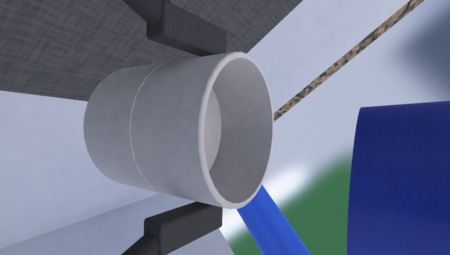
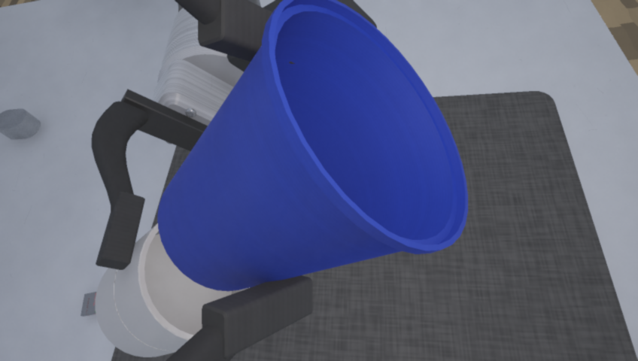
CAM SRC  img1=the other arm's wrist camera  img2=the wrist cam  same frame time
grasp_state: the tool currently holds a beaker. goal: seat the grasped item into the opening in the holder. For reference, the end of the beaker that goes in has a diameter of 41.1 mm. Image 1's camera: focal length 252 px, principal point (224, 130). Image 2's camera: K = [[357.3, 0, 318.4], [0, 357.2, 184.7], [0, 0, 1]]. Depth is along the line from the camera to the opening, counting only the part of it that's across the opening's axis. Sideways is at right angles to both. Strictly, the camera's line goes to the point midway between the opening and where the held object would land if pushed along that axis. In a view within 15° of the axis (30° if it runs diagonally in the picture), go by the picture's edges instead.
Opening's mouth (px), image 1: (246, 130)
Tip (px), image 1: (356, 185)
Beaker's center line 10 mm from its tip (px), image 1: (403, 191)
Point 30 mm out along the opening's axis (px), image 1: (341, 134)
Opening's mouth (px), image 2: (210, 269)
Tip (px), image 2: (225, 224)
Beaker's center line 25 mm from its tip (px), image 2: (271, 192)
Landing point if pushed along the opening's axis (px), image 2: (179, 254)
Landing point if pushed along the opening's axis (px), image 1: (241, 169)
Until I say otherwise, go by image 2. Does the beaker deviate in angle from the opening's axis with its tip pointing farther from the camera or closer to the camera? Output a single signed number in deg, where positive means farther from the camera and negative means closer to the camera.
1
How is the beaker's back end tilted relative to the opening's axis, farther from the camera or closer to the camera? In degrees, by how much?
1 deg closer
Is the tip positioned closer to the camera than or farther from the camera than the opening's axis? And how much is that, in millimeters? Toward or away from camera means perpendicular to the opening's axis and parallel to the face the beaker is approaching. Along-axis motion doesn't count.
8.0 mm closer
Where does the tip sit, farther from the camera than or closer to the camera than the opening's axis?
Closer
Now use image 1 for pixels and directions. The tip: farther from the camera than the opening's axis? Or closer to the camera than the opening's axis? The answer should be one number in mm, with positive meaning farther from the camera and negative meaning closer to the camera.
-1.2
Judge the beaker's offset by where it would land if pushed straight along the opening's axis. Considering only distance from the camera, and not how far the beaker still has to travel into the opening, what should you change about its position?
Move it farther from the camera
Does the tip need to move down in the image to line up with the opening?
No
